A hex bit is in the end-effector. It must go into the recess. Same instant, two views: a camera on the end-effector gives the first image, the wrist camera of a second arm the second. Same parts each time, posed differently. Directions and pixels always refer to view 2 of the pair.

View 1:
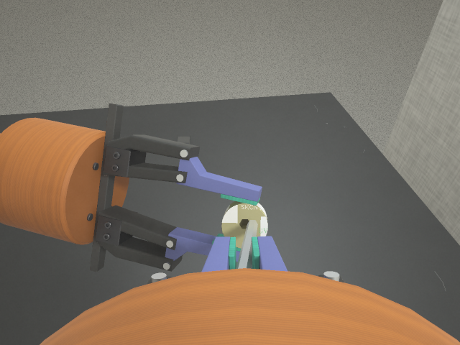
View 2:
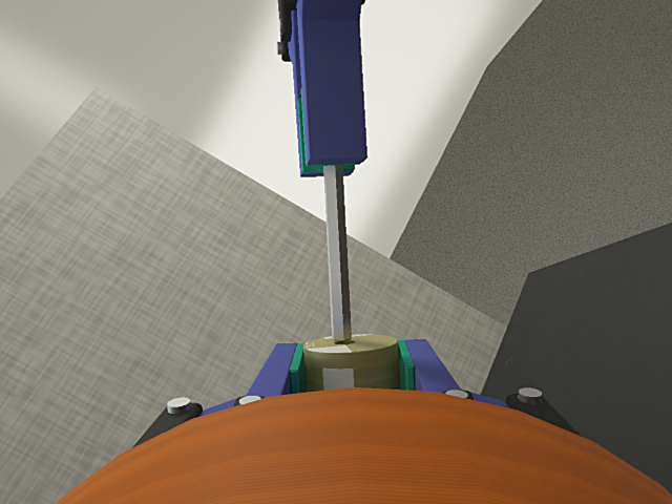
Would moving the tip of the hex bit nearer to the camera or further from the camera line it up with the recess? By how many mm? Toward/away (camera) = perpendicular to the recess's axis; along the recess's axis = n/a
Nearer, 4.5 mm

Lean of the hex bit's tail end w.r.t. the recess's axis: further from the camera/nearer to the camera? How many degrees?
Nearer, 3 degrees

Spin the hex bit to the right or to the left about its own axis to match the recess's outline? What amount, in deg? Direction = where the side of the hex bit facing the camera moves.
Left, 1 degree
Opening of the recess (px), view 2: (345, 342)
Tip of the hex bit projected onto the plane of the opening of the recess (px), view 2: (341, 340)

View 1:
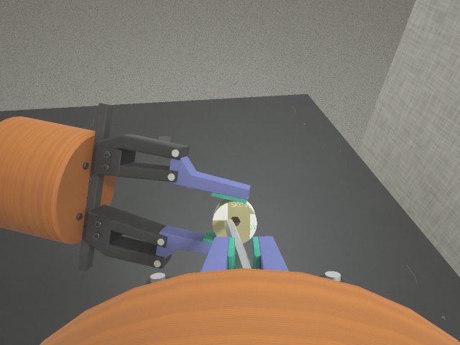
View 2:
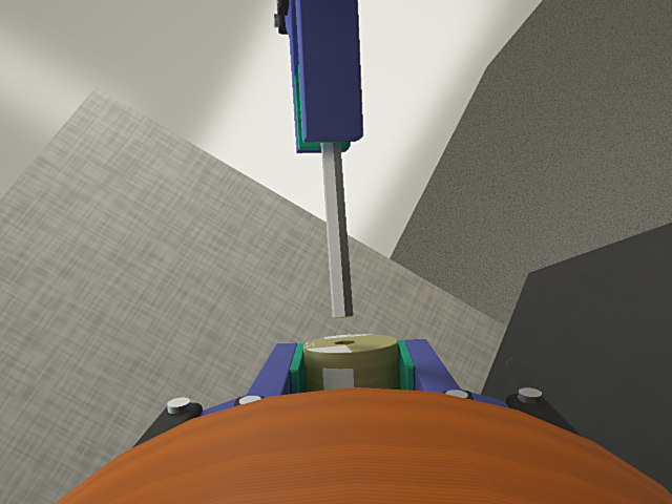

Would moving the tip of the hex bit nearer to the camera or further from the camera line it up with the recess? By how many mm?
Further, 3.7 mm

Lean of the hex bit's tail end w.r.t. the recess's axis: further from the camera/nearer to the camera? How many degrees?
Further, 6 degrees

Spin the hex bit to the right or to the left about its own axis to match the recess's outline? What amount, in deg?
Left, 1 degree
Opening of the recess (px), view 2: (345, 342)
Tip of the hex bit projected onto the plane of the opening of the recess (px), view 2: (344, 345)

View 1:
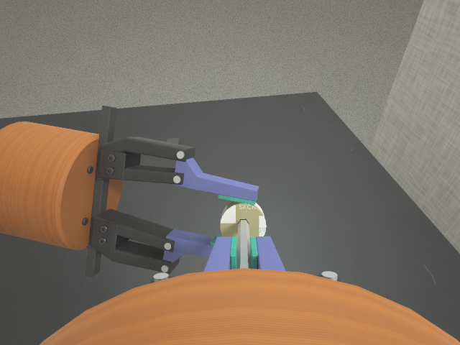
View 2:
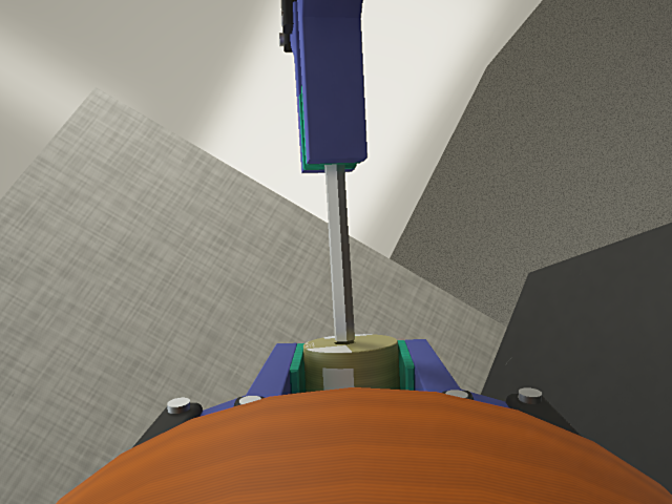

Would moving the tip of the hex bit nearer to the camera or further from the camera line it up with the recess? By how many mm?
0.0 mm

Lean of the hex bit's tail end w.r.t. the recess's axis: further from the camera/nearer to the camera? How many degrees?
0 degrees

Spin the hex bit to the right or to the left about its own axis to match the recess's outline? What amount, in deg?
0 degrees
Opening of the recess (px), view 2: (345, 342)
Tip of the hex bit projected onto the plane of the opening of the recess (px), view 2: (345, 342)

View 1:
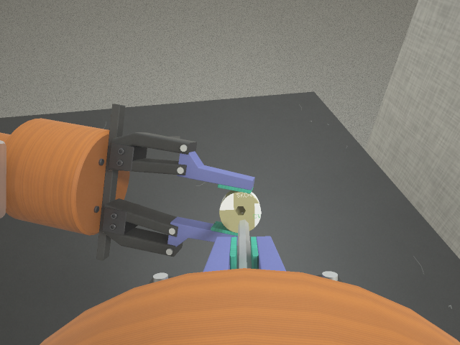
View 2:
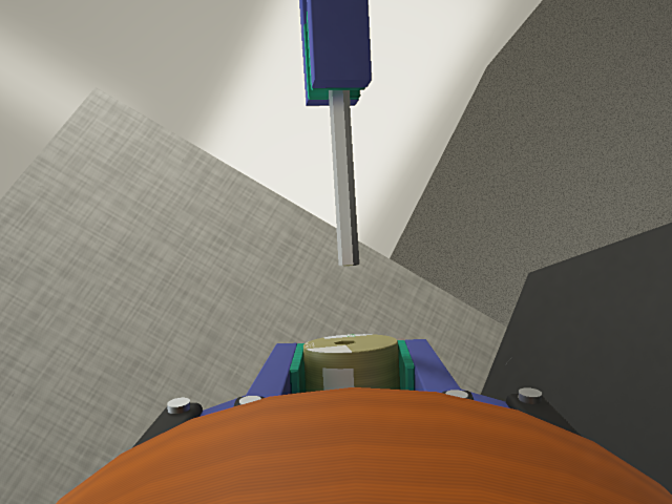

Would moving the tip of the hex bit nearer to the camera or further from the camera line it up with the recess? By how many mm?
Nearer, 2.2 mm

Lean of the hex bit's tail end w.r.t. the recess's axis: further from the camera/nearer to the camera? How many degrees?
0 degrees

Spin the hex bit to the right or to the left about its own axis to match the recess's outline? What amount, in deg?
Left, 11 degrees
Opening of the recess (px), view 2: (345, 342)
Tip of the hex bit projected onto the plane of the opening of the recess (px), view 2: (353, 340)

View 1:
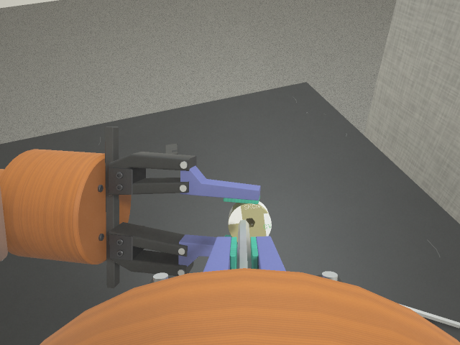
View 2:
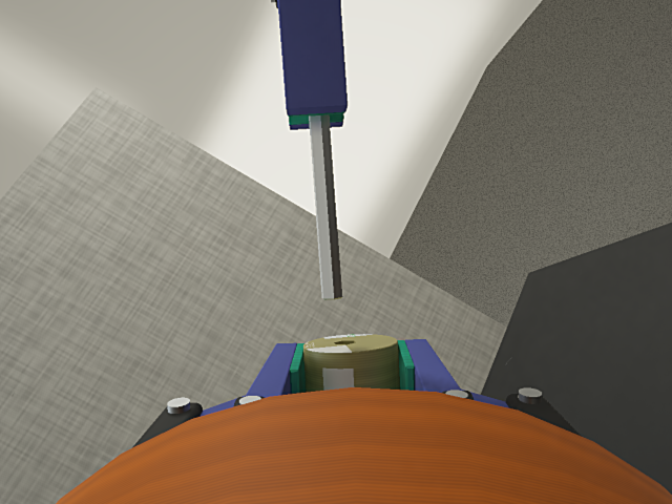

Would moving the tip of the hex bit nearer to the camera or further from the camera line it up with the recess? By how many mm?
Further, 4.4 mm

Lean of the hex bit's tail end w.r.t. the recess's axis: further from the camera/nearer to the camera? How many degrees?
Nearer, 1 degree

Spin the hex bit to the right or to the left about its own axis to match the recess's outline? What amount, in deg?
Left, 1 degree
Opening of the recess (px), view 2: (345, 342)
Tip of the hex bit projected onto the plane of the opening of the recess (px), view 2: (335, 346)

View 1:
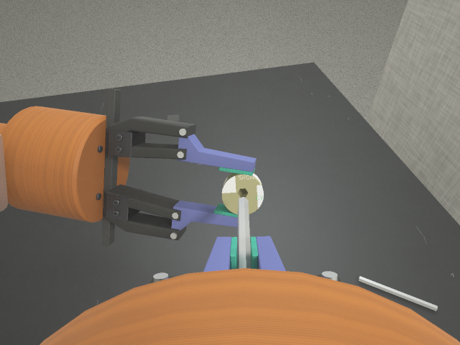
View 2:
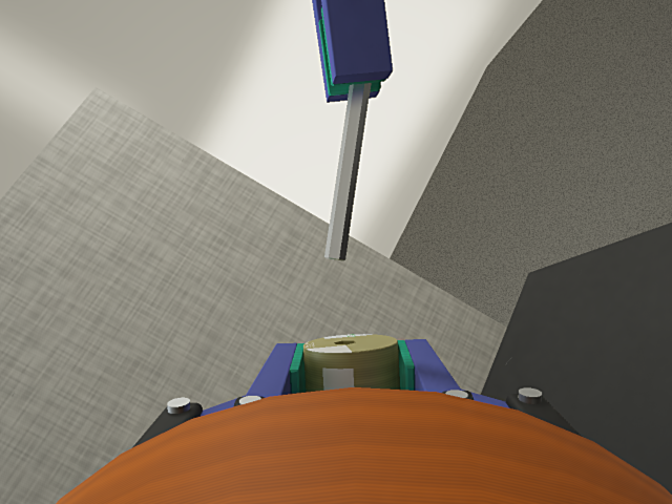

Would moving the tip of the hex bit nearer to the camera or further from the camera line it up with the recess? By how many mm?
Further, 0.3 mm

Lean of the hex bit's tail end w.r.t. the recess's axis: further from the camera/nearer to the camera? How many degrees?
Further, 1 degree

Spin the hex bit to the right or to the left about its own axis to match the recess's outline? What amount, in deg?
Left, 13 degrees
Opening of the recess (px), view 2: (345, 342)
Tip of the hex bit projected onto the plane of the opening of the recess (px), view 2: (339, 343)
